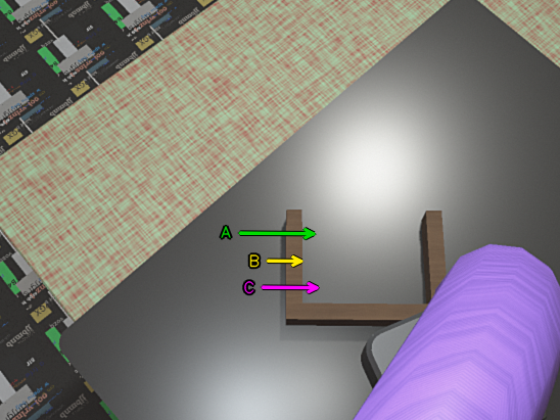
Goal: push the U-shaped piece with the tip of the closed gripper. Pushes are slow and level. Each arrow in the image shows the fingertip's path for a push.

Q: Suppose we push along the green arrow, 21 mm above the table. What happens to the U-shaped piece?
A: It slides, and turns clockwise by about 10° (seen from above).
